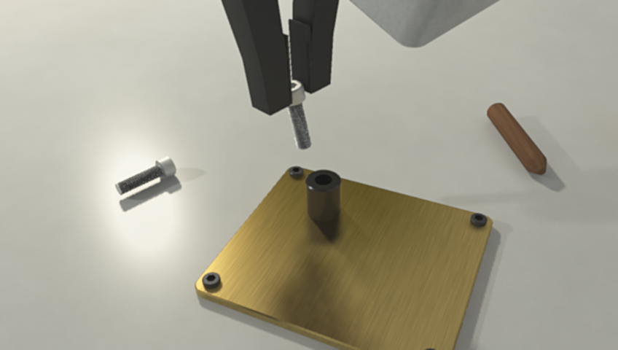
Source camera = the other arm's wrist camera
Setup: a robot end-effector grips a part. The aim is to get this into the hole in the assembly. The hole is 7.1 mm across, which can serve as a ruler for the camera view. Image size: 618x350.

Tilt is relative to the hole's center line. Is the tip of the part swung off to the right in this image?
Yes.

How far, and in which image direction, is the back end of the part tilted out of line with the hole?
9° to the left

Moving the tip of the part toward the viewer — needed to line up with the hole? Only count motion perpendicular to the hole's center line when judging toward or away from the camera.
yes

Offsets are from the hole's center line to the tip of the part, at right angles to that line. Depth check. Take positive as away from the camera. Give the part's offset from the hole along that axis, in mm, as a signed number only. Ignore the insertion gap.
+6.4

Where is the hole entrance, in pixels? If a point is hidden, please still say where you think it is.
(323, 179)

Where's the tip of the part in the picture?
(304, 145)

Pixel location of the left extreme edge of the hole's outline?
(314, 179)

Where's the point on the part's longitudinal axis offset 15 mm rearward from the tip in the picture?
(296, 112)

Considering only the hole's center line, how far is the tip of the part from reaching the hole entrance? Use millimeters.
12.0 mm

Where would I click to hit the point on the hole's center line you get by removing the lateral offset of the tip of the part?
(323, 155)

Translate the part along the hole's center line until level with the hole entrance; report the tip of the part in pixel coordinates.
(305, 170)
